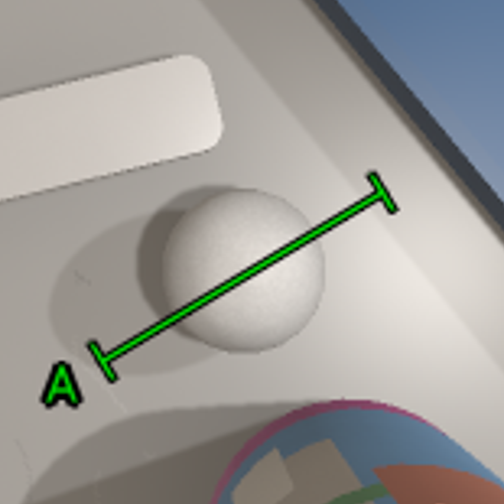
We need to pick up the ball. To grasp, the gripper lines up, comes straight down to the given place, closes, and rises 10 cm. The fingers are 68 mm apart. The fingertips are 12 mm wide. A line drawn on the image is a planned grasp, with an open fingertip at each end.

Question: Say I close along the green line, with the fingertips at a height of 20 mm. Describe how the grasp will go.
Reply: It's held firmly, and lifts cleanly.
